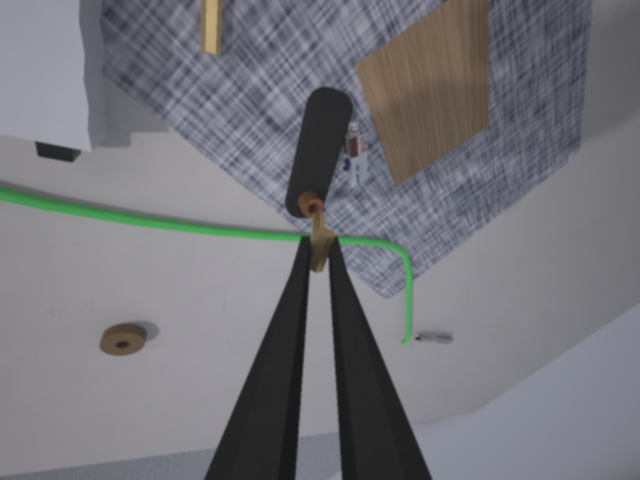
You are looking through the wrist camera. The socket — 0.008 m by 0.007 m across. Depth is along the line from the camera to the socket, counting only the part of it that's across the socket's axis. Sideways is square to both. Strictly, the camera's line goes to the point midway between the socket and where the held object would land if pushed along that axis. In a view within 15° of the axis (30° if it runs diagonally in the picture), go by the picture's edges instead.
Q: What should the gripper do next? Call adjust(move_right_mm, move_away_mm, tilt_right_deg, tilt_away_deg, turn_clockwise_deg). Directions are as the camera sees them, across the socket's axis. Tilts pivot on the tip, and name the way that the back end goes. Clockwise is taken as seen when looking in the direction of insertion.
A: adjust(0.1, 0.0, 14, 15, 0)
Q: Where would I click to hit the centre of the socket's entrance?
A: (313, 208)
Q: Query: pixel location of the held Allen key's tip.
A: (318, 216)
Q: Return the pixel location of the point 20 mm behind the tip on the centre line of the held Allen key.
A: (318, 234)
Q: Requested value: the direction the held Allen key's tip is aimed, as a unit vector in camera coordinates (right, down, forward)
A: [0.00, -0.53, 0.85]
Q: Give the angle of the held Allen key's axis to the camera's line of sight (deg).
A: 27
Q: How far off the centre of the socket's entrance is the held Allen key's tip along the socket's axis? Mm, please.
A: 9.2 mm
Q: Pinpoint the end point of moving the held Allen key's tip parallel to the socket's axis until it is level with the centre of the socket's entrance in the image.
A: (313, 209)
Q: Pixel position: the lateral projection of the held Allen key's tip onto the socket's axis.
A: (318, 216)
